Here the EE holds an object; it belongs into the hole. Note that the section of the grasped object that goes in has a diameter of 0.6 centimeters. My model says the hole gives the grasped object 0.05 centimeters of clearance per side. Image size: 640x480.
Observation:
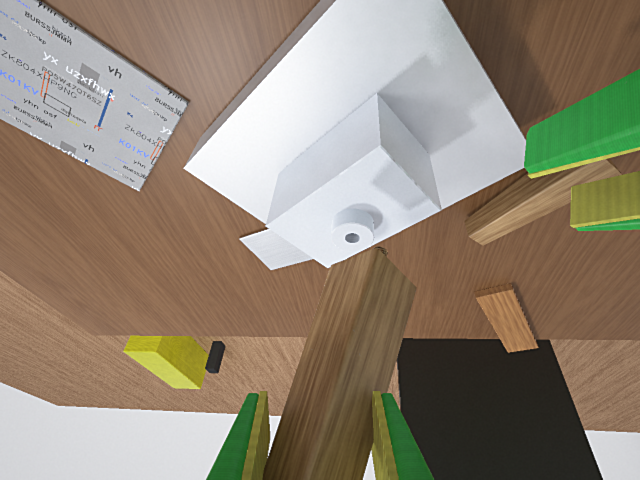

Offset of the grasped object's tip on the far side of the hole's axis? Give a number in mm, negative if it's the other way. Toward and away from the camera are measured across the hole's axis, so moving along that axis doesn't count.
-10.0

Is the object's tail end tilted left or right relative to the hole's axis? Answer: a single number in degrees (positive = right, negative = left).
-15

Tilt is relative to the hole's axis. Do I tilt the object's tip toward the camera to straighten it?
Yes.

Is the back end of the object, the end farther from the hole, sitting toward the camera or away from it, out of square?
Toward the camera

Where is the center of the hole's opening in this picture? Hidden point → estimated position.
x=352, y=238

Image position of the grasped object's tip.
x=380, y=250

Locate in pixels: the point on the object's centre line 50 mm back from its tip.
x=344, y=369

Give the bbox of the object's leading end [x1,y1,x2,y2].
[373, 245, 387, 255]

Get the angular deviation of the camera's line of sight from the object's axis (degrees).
50°

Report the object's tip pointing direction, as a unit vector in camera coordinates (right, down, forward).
[0.33, -0.71, 0.62]

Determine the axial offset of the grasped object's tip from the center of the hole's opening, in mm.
15.7 mm

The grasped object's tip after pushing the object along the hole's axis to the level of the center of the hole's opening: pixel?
x=378, y=222
